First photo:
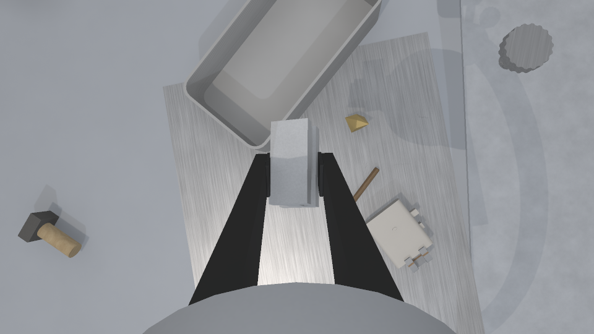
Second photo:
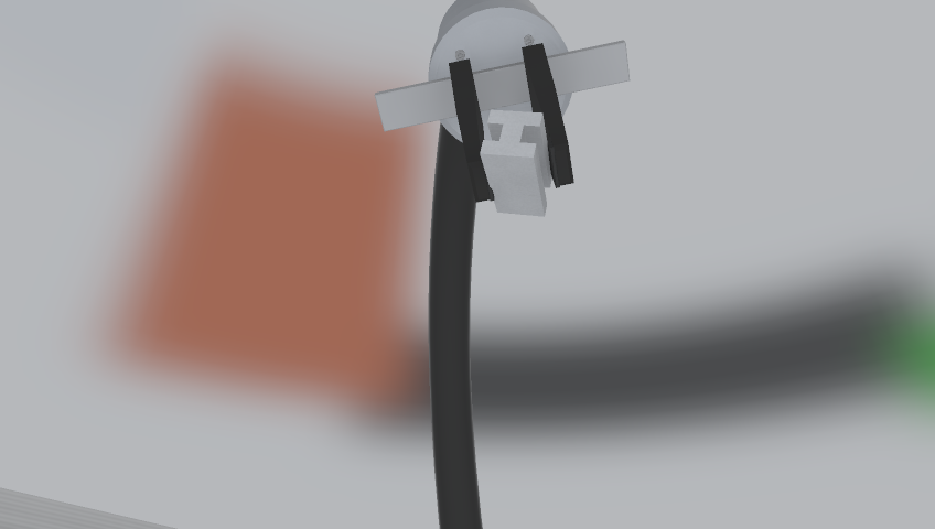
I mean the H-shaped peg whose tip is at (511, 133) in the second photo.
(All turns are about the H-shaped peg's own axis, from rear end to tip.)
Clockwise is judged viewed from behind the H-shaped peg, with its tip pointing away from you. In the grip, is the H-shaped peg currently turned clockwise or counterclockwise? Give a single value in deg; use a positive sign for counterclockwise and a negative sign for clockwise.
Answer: 20
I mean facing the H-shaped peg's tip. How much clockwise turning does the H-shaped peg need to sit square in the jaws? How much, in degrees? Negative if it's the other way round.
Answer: -20
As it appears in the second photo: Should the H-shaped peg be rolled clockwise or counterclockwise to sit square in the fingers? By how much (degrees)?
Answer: Counterclockwise, 20°
